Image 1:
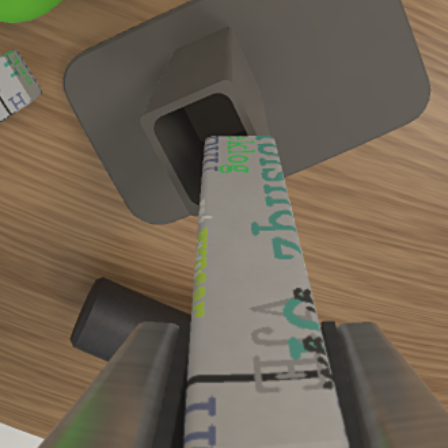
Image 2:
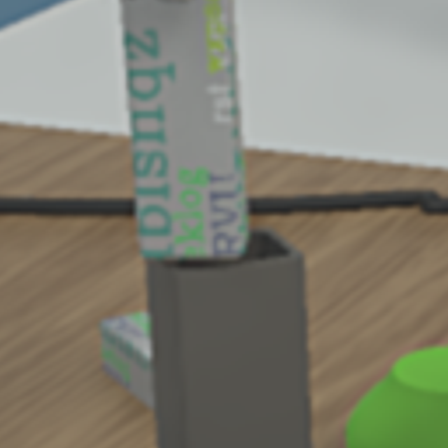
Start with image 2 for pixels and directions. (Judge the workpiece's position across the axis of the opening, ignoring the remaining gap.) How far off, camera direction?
5 mm too close to the camera.
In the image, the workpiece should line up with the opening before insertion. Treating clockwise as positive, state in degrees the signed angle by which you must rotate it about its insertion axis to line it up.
-23.7°
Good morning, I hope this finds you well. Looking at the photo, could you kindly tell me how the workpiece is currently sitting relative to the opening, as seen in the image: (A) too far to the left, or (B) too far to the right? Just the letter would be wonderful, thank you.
A
